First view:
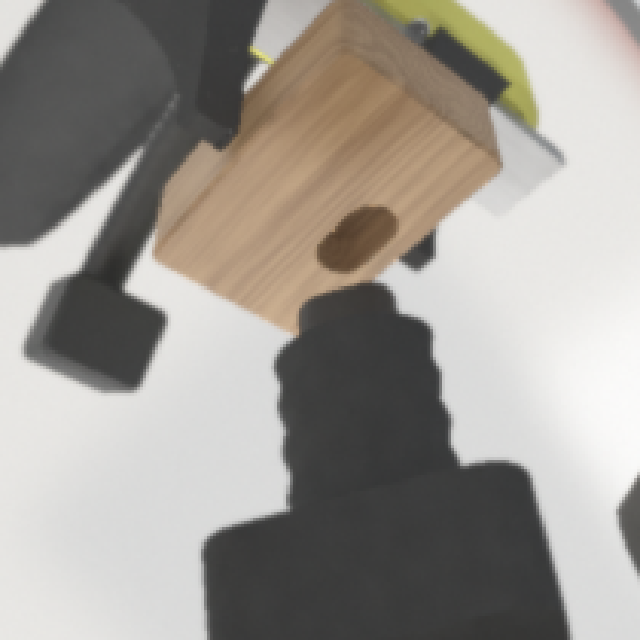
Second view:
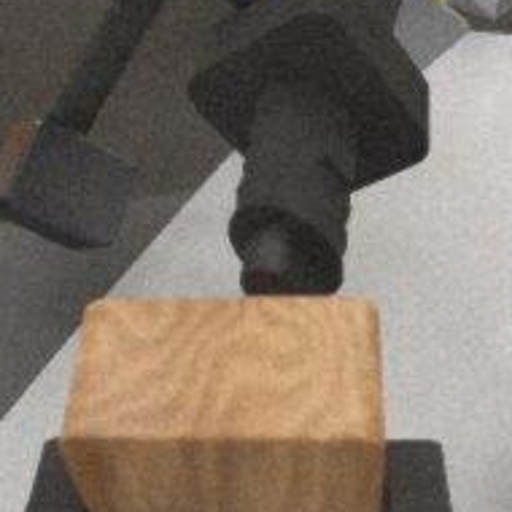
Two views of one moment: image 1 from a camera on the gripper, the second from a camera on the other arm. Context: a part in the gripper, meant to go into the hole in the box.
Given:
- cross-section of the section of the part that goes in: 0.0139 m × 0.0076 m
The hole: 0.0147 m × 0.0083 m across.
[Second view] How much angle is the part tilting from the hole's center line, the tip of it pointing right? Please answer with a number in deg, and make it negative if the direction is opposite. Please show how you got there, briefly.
Tip at (279, 300)
50 mm back along its center line: (314, 90)
If it were straight, that would be at (288, 87)
The difference has a component of 26.0 px right
At about 5.58 px/mm, that's 26.0 / 5.58 = 4.7 mm
Its tail end leans asin(4.7 / 50) = 5° that way, so its tip points left
So: -5

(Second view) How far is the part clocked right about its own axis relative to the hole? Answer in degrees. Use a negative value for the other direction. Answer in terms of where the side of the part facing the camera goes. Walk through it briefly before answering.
Across its tip, its midline runs from (259, 308) to (299, 291)
Matched to the hole, that would run from (253, 298) to (304, 301)
So it's rolled about 35° left
So: -35

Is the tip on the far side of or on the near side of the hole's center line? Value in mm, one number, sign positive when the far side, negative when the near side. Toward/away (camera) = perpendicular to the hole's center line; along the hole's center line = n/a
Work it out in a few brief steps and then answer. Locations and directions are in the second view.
The second view: tip at (279, 300), hole at (307, 410)
The first view: tip at (346, 305), hole at (357, 240)
Let g be the gap along the axis, d the offset away from the second view's camera, and s the offset to the right in the second view
s ≈ -4.1 mm
In the second view it looks 15.4 mm out along the axis: 0.84 g - 0.54 d - 0.01 s = 15.4
In the first view it looks -2.0 mm across the axis (right is positive): 0.65 d + 0.76 s = -2.0
Solving: g = 19.4 mm, d = 1.7 mm
So: +1.7

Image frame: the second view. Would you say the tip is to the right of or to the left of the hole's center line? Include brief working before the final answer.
Tip at (279, 300), hole at (307, 410)
Gap along the axis ≈ 19.4 mm
Pushed straight in, it lands at (274, 416)
Its miss has a component of 32.3 px left
Scale that way ≈ 7.91 px/mm
Offset = 32.3 / 7.91 = 4.1 mm
So: left

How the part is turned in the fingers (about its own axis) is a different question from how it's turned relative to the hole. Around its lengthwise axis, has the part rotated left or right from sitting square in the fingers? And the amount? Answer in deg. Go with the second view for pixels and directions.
right, 9°
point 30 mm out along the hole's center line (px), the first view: (364, 379)
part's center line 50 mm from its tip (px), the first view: (398, 631)
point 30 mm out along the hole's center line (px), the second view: (309, 237)
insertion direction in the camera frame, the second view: [0.00, 0.80, -0.60]
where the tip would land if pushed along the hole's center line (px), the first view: (343, 221)

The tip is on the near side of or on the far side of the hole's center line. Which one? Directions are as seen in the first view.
near side

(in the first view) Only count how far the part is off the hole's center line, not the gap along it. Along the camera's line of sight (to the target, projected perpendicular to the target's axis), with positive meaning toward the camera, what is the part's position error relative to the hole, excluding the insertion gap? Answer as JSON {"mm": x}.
{"mm": 3.9}
